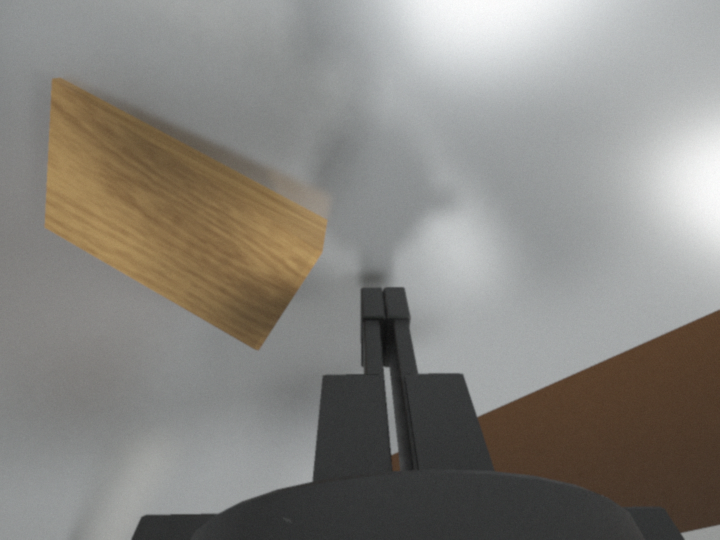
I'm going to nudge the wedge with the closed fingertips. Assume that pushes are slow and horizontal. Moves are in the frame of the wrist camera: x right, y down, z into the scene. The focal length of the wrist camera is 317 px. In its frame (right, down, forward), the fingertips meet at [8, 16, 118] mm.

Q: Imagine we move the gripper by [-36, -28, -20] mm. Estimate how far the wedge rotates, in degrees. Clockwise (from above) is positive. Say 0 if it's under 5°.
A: -29

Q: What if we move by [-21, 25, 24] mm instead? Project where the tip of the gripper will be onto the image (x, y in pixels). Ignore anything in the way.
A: [330, 361]

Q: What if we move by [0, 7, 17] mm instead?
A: [378, 323]
